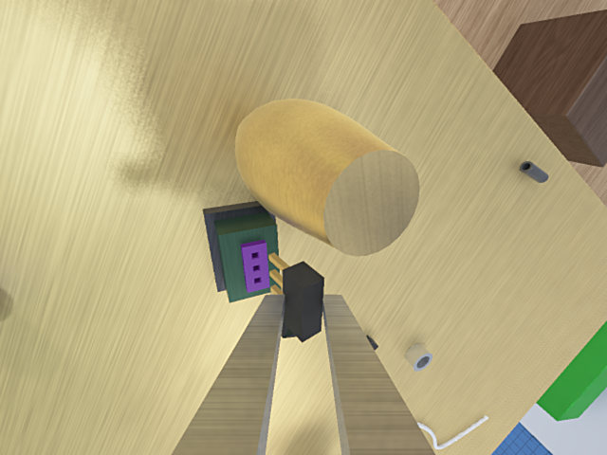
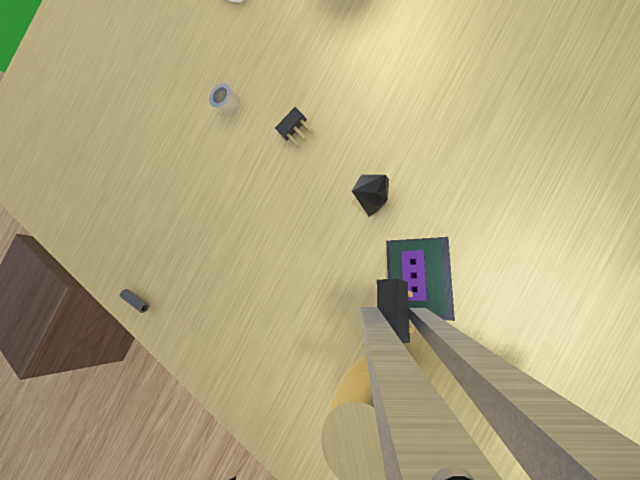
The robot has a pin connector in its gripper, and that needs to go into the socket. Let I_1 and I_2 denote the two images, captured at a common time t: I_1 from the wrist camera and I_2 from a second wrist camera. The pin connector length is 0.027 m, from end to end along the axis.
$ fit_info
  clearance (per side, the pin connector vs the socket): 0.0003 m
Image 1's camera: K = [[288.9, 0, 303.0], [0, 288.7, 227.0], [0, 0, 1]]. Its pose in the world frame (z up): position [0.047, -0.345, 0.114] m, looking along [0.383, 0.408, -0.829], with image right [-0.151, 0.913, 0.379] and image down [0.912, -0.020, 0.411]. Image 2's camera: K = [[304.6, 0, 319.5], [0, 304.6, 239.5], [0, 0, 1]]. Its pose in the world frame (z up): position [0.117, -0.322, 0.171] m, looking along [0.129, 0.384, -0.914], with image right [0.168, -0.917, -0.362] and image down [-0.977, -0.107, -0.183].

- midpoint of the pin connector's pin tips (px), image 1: (272, 272)
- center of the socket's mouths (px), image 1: (256, 268)
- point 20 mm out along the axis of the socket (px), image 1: (266, 290)
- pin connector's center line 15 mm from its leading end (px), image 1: (293, 293)
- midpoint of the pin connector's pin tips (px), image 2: (410, 311)
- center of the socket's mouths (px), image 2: (413, 275)
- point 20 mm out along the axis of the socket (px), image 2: (410, 272)
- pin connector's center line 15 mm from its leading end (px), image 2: (398, 311)
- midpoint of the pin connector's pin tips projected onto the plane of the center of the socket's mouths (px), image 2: (415, 309)
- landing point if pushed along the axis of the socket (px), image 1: (252, 236)
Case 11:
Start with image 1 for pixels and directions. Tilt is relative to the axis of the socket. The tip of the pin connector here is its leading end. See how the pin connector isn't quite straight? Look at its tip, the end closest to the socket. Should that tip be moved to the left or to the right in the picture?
Right
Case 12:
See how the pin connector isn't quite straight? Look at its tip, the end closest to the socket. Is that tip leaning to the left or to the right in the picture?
Left
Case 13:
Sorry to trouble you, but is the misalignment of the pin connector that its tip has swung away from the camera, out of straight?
No
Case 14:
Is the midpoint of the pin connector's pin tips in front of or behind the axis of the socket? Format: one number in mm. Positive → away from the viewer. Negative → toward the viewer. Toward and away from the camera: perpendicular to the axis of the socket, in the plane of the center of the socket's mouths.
-18.8
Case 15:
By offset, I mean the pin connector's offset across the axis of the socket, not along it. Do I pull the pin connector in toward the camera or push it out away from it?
Push it out away from the camera, 18.8 mm.
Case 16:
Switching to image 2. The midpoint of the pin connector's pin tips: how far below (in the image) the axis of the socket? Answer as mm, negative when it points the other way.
19.6
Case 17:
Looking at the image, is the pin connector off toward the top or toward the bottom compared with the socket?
It's off toward the bottom of the image.
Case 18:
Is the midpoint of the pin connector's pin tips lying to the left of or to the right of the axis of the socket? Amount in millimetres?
0.1 mm right
